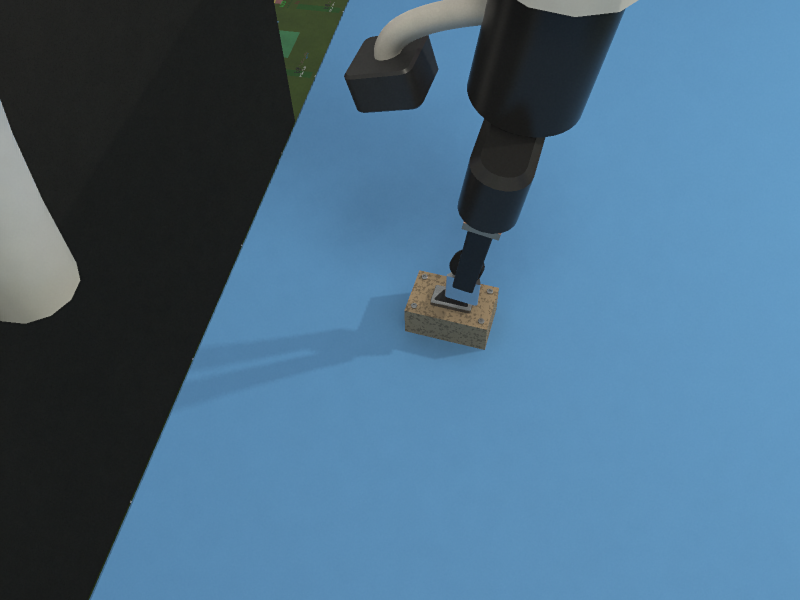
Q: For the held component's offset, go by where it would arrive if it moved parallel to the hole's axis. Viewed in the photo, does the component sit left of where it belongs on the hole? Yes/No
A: No
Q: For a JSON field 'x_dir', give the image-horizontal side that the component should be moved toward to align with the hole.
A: left
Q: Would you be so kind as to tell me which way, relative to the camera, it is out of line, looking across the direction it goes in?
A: Toward the camera
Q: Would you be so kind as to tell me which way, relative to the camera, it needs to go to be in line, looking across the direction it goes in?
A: Away from the camera
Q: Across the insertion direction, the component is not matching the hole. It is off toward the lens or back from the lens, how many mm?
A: Toward the lens, 7.7 mm.
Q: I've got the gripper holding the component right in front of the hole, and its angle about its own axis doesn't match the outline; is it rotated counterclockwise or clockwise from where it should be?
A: It's rotated 5.9° clockwise from where it should be.
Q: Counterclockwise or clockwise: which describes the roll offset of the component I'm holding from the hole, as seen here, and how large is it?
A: Clockwise, 5.9°.
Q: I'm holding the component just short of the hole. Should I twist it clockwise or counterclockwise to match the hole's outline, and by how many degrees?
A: Counterclockwise, 5.9 degrees.
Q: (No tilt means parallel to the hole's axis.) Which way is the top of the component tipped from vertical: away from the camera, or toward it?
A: away
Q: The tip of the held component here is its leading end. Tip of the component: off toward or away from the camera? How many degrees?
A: Toward, 13.6°
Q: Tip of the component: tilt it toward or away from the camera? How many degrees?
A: Away, 13.6°
